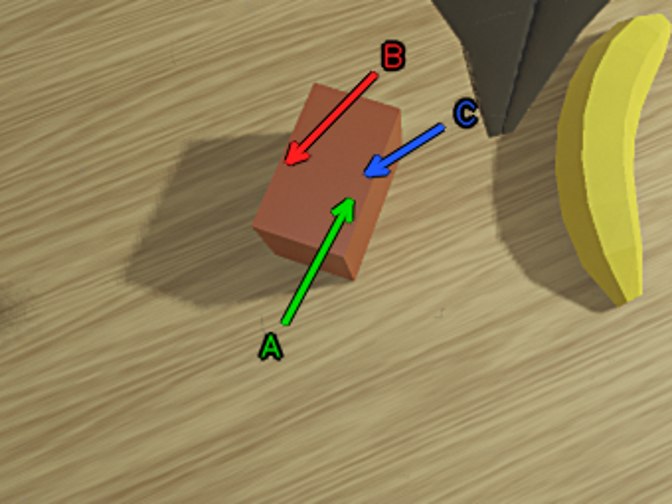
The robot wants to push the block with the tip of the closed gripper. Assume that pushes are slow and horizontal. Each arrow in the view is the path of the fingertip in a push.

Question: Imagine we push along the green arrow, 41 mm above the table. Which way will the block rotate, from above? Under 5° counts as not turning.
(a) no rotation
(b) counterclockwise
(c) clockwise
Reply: b
